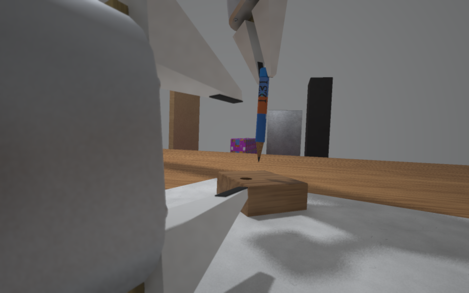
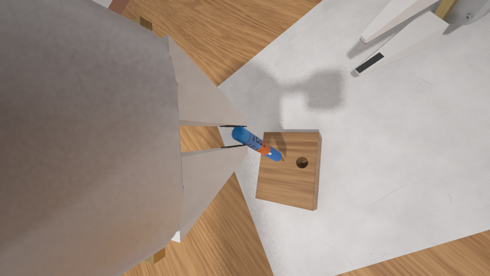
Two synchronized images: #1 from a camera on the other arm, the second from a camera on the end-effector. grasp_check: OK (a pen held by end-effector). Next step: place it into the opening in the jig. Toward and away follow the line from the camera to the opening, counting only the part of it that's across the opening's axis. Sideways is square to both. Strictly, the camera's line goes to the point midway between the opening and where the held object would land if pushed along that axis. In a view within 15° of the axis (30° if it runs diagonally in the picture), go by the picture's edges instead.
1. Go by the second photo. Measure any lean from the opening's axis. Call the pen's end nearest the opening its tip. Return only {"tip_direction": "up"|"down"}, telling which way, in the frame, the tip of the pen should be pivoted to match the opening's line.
{"tip_direction": "up"}
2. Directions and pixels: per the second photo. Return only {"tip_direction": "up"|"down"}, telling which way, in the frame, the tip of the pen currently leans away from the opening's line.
{"tip_direction": "down"}
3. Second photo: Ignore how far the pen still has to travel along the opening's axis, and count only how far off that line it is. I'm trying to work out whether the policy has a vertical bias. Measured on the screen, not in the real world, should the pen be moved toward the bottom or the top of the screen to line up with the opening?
Top
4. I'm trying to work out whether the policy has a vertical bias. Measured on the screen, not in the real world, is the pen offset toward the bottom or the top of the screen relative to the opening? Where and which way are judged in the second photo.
Bottom
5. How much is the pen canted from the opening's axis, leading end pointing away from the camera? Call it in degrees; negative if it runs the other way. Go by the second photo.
-1
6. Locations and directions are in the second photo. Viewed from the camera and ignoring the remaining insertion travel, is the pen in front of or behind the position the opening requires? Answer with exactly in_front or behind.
behind
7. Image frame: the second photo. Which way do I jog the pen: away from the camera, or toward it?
toward
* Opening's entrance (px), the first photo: (246, 178)
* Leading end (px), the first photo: (258, 161)
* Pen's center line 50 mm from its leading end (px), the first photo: (261, 117)
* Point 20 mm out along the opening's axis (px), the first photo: (246, 160)
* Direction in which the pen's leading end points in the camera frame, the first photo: [-0.06, 0.99, 0.09]
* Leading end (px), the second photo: (283, 160)
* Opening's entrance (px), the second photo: (301, 162)
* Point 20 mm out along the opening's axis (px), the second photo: (297, 160)
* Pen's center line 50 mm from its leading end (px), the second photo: (266, 150)
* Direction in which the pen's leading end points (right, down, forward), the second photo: [0.51, 0.29, 0.81]
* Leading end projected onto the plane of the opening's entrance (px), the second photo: (288, 162)
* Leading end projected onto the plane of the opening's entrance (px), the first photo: (258, 177)
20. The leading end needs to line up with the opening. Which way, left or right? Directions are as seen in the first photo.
Left
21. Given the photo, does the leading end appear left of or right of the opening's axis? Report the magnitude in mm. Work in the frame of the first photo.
Right, 13 mm
